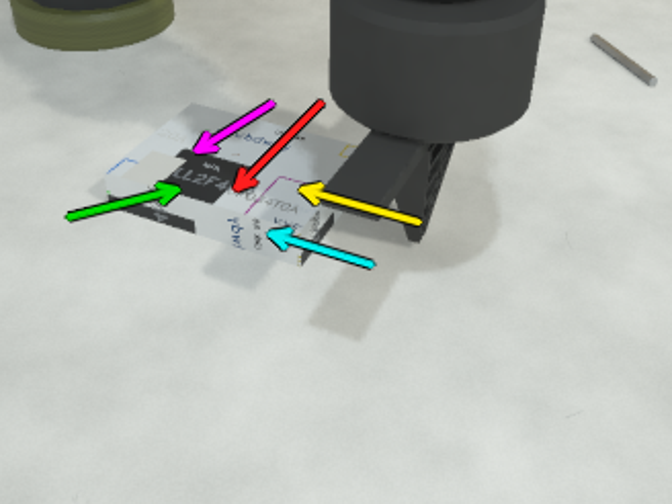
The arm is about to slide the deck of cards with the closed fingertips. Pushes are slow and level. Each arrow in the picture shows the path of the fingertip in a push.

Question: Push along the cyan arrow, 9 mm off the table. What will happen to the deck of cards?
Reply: It slides, and turns clockwise by about 10° (seen from above).
